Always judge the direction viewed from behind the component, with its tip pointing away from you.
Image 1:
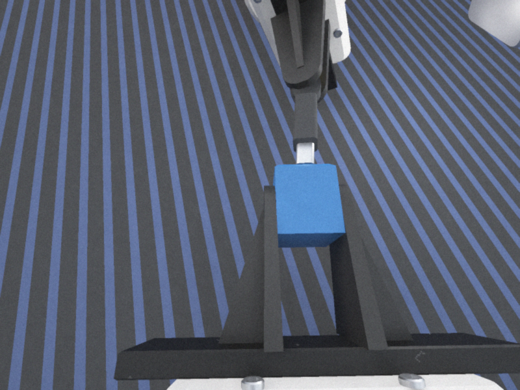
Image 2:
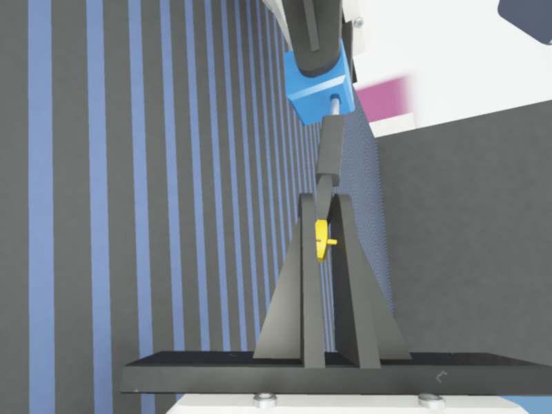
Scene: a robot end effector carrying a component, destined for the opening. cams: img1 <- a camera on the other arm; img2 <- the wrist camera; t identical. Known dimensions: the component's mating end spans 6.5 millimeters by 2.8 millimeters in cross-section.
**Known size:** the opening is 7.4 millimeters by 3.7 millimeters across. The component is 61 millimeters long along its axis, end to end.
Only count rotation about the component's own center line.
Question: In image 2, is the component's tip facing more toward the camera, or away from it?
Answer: away
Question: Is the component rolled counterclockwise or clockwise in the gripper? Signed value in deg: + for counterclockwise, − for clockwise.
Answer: 13
